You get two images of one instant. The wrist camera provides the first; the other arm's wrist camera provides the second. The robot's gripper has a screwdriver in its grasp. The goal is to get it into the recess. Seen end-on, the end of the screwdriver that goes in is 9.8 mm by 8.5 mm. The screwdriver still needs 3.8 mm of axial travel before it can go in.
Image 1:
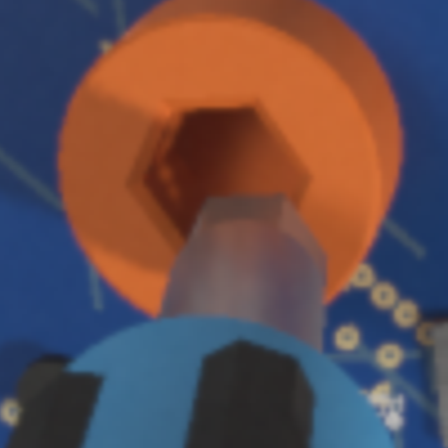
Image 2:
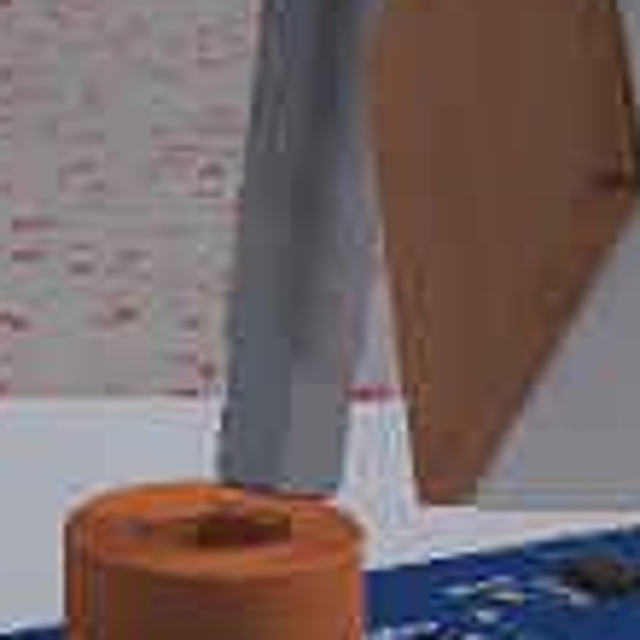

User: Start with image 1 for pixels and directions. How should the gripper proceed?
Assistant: Tilt the screwdriver's back end 6° left, pivoting on its leading end. Move the screwdriver 3 mm left and 4 mm up in the image. Then push it straight in.
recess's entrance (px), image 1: (218, 180)
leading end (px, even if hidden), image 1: (253, 258)
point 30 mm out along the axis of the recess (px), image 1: (130, 304)
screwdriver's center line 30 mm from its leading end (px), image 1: (229, 393)
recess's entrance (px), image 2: (214, 523)
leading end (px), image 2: (276, 485)
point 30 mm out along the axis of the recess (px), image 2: (221, 115)
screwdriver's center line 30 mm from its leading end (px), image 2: (326, 67)
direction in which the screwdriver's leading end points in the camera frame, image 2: [-0.08, 0.98, 0.17]
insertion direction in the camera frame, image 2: [0.02, 0.98, 0.21]
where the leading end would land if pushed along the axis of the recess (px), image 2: (275, 536)
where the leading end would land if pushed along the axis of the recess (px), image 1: (261, 243)
